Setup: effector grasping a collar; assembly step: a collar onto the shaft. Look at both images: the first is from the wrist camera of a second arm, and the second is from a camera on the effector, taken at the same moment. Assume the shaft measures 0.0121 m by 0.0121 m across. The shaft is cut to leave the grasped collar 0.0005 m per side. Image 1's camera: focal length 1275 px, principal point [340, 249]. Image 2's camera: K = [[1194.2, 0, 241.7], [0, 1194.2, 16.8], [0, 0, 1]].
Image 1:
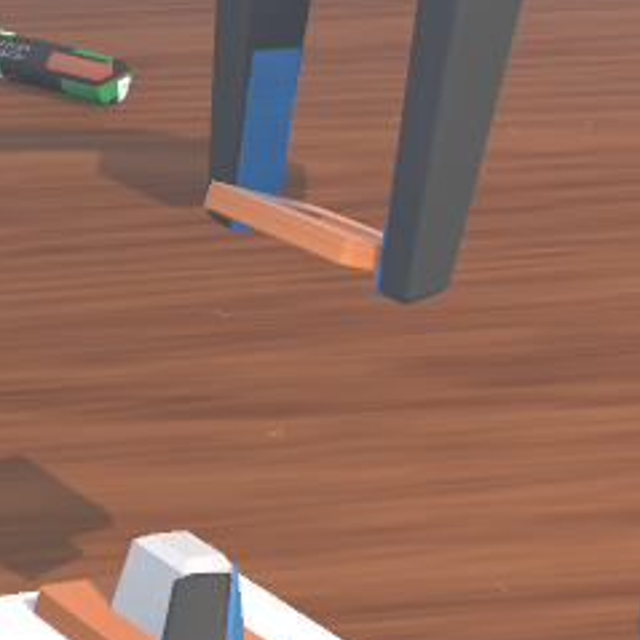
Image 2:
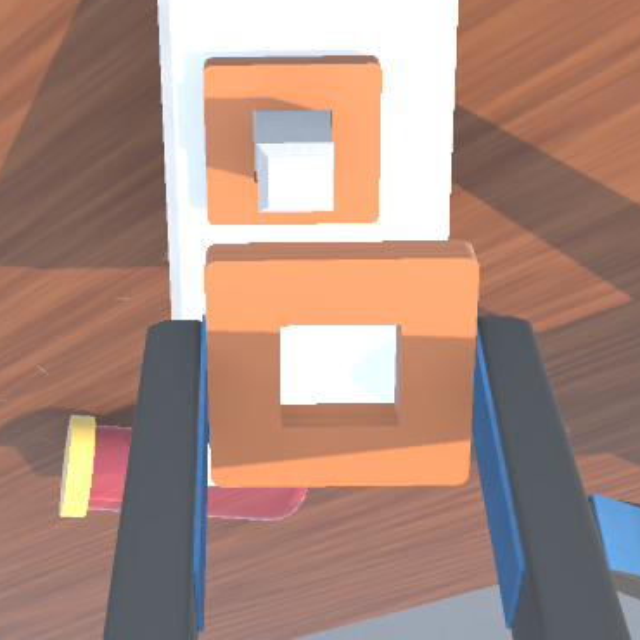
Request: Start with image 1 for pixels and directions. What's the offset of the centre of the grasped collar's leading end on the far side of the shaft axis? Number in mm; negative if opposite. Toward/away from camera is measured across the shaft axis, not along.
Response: 2.2

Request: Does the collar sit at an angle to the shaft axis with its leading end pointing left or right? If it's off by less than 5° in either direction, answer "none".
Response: none

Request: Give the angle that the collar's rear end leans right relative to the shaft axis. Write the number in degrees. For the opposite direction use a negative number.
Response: 0

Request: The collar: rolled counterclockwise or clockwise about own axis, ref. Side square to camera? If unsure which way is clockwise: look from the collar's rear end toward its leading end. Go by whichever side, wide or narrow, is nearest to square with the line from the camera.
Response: Clockwise

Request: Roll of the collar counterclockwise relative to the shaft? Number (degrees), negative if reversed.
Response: 0

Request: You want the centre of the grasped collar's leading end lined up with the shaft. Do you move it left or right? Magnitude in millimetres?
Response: 5.3 mm left

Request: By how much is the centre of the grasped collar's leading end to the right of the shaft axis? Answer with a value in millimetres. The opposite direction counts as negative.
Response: 5.3
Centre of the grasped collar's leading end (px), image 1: [324, 245]
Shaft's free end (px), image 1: [187, 544]
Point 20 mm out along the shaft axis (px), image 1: [226, 429]
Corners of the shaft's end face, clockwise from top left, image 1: [151, 534], [186, 530], [222, 554], [188, 558]
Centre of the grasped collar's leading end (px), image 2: [337, 354]
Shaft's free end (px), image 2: [295, 182]
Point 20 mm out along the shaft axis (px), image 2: [300, 246]
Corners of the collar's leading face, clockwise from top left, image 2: [204, 241], [473, 238], [462, 460], [212, 462]
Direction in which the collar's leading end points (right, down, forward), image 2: [0.01, -0.32, 0.95]
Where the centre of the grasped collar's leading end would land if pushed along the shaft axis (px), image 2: [314, 154]
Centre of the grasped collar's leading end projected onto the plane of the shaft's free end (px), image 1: [219, 550]

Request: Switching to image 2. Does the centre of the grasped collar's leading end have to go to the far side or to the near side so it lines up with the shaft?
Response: Far side

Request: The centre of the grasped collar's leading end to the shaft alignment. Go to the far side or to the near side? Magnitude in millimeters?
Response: 4.6 mm to the far side
